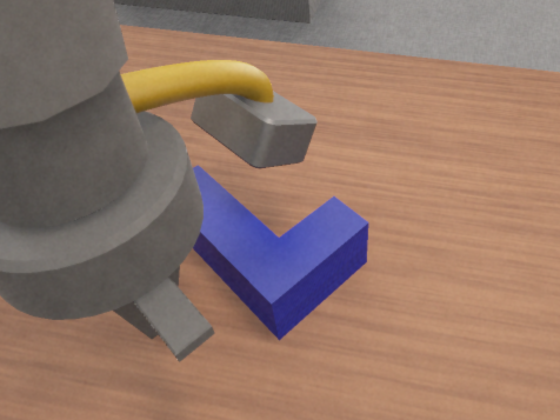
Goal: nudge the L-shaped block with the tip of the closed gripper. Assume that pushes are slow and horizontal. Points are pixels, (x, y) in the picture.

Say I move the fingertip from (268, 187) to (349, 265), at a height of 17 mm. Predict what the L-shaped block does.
It slides, and turns clockwise by about 30° (seen from above).
